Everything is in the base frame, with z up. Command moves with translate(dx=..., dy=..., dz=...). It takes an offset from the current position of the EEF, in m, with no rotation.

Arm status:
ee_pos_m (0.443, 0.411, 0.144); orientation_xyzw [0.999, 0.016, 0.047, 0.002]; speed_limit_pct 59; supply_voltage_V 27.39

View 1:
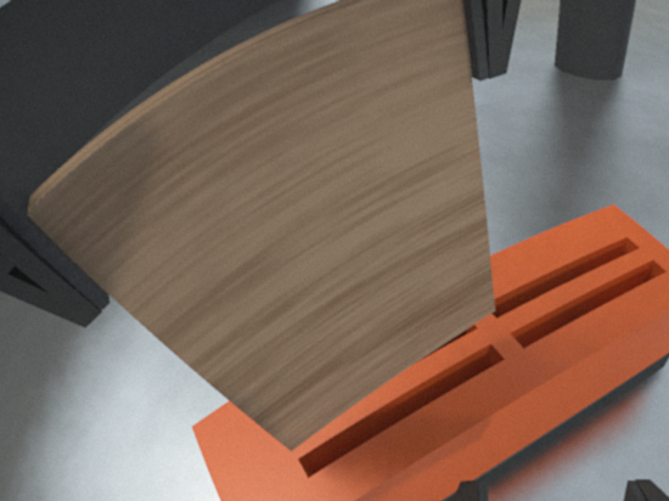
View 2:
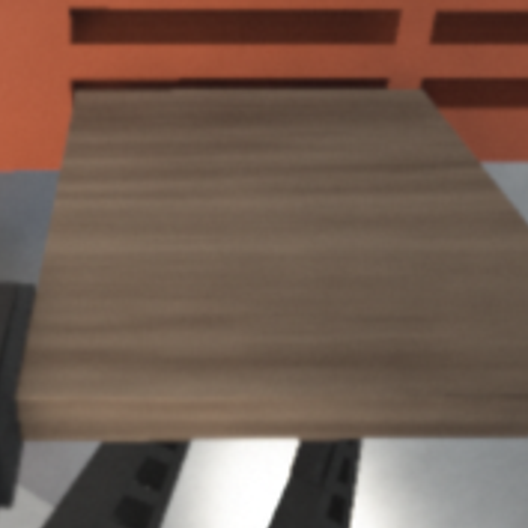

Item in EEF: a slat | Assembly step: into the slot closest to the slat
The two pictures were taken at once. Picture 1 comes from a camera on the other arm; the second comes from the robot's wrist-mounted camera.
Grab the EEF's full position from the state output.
(0.443, 0.411, 0.144)
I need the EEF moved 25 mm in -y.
translate(dx=0.000, dy=-0.025, dz=0.000)
